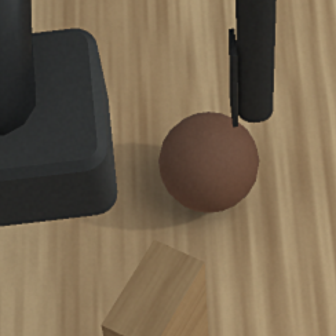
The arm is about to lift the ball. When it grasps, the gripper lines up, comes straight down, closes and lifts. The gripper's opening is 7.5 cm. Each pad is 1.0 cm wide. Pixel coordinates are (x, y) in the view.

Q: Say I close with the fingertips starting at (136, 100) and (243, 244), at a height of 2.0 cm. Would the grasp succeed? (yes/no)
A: yes
